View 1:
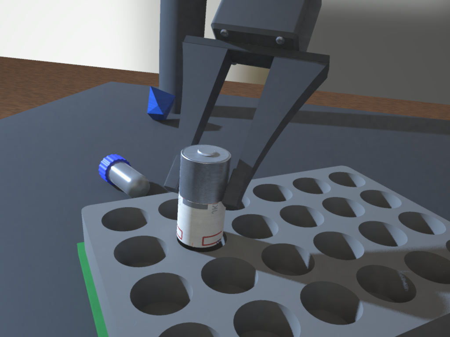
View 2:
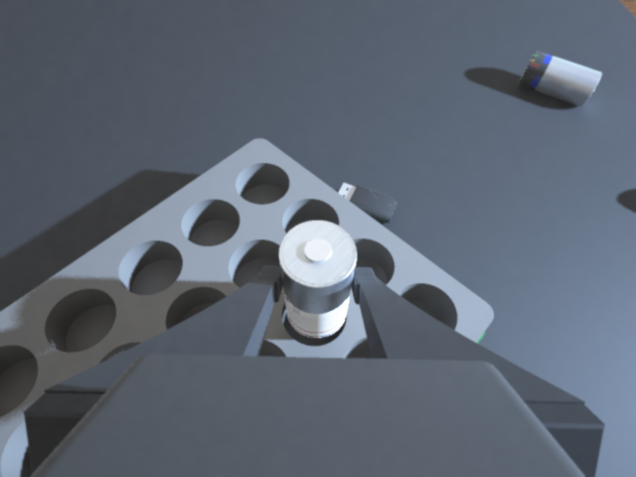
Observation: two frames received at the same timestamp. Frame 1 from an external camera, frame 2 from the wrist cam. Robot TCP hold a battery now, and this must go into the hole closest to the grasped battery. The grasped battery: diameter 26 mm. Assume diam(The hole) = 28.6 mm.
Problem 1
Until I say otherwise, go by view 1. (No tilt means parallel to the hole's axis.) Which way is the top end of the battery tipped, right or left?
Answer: It's tipped right.
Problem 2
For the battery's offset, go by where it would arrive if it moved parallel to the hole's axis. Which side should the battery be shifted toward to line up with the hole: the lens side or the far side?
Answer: the far side
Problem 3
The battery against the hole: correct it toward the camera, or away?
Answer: away
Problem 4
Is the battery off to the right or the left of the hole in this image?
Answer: The left
